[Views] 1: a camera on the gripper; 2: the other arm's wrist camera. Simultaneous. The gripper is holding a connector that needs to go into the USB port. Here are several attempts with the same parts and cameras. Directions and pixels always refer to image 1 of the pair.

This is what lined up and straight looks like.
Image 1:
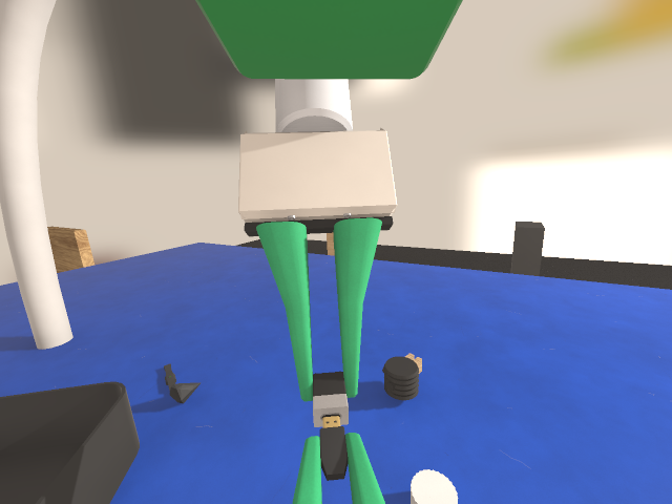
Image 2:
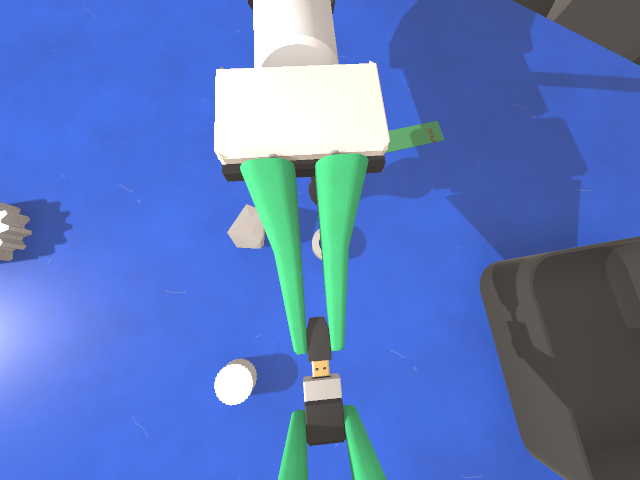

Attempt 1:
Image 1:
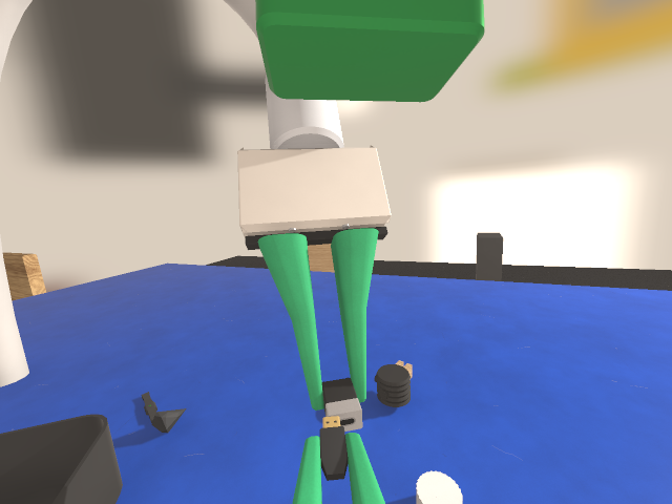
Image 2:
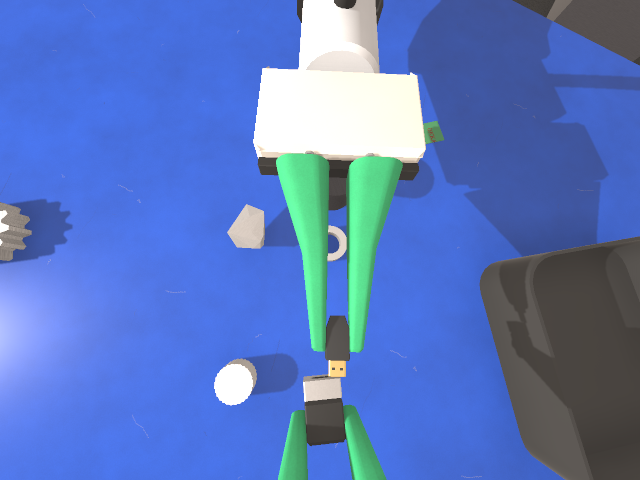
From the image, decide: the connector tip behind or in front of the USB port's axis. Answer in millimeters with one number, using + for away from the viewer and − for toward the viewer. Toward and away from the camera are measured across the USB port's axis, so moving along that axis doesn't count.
-6

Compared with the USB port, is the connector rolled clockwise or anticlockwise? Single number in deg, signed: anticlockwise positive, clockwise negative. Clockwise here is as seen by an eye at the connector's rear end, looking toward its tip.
0

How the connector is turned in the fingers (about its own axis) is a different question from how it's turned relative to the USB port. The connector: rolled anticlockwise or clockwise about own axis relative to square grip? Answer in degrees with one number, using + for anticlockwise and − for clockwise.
0

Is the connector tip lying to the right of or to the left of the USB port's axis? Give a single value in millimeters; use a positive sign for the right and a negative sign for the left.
-6
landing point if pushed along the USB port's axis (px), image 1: (330, 417)
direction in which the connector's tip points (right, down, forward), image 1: [-0.08, -0.30, 0.95]
